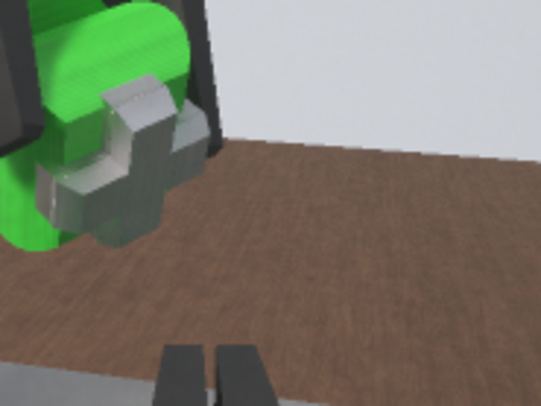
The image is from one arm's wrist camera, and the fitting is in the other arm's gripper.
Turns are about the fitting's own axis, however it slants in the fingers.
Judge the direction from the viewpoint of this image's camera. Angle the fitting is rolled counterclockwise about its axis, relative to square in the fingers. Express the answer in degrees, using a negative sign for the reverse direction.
30
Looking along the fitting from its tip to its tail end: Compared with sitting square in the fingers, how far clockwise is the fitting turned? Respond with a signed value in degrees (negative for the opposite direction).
-30
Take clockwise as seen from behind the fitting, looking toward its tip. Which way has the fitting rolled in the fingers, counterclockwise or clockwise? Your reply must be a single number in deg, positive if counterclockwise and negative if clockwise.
-30
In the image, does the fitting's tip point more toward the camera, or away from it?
Toward
